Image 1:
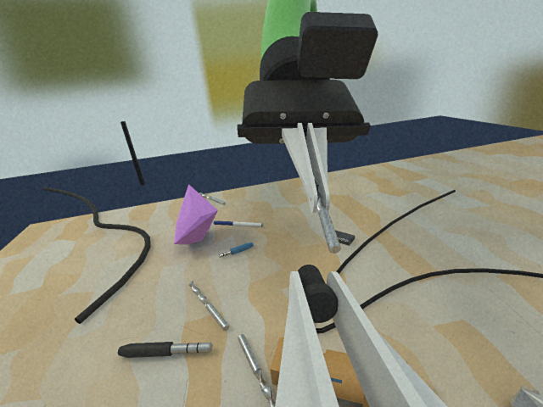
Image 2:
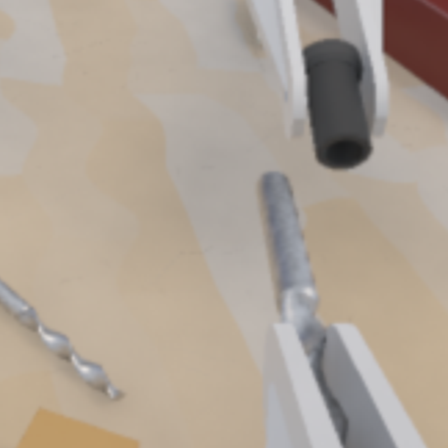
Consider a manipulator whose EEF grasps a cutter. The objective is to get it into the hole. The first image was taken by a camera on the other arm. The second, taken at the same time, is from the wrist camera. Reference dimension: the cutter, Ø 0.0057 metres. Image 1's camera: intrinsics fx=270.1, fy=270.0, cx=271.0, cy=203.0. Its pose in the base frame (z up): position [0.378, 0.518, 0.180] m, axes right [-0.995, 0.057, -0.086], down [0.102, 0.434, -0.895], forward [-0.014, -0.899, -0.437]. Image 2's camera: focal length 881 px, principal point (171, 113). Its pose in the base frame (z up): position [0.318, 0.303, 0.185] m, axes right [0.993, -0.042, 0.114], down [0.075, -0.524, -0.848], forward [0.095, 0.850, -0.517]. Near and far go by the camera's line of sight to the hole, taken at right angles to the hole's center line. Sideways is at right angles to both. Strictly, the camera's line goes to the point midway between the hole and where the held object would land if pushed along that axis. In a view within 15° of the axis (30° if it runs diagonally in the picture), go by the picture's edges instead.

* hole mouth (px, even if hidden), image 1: (308, 275)
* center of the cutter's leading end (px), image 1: (335, 249)
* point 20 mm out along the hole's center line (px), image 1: (301, 257)
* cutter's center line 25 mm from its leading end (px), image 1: (325, 218)
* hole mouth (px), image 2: (344, 153)
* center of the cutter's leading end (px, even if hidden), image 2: (272, 185)
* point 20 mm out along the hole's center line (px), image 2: (362, 247)
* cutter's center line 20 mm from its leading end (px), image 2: (287, 256)
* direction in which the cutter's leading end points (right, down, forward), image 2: [0.00, -0.43, 0.90]
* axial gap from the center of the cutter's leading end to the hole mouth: 12.5 mm
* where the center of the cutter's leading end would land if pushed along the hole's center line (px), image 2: (266, 127)
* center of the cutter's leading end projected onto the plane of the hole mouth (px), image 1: (343, 260)

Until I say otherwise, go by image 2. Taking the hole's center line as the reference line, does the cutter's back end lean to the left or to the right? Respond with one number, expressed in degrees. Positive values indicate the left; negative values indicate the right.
-4

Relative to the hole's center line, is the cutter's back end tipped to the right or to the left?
right

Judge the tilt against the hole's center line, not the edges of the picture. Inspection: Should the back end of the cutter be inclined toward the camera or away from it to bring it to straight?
The back end should be inclined 21° away from the camera.

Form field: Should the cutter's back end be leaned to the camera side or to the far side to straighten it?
The back end should be leaned 21° to the far side.

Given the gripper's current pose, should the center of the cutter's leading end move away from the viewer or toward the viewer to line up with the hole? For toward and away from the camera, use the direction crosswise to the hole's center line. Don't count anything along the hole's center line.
away
